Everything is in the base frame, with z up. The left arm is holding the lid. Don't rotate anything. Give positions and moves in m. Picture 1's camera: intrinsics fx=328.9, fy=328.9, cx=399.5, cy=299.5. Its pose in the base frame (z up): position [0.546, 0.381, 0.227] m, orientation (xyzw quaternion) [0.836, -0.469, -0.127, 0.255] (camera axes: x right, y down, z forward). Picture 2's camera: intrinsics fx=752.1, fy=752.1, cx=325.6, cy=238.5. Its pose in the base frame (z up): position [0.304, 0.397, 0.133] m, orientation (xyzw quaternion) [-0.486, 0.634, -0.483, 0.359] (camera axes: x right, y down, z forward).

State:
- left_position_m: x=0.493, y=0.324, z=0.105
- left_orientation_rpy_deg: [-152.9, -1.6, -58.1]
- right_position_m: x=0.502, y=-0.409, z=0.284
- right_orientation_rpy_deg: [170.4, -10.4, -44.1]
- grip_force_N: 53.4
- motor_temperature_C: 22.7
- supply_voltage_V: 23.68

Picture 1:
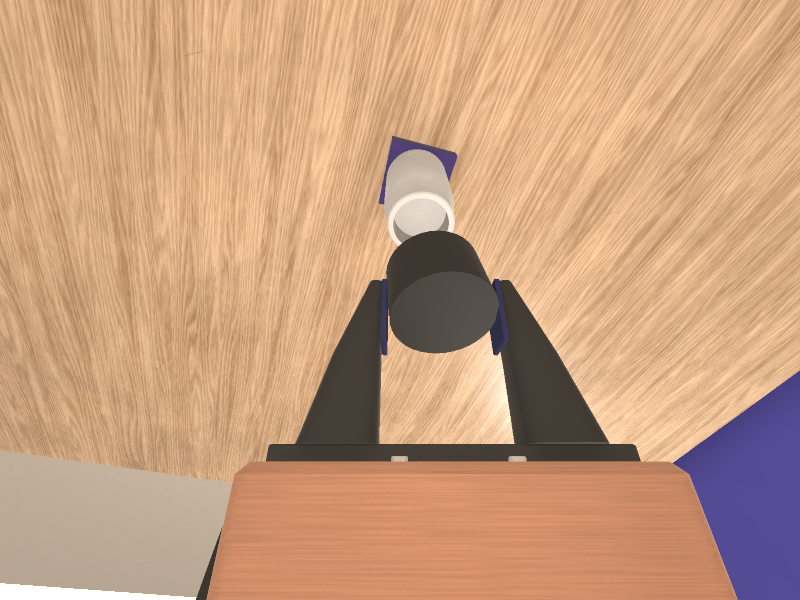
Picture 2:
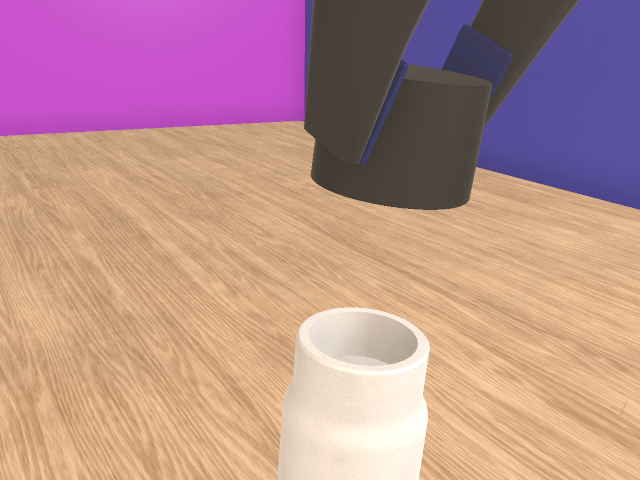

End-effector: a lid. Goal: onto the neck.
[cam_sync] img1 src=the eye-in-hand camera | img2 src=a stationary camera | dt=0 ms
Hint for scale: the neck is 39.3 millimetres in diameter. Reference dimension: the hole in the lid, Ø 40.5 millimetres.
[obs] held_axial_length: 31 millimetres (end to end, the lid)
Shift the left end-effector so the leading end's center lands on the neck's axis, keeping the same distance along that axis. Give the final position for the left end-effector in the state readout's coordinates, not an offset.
x=0.492, y=0.327, z=0.105
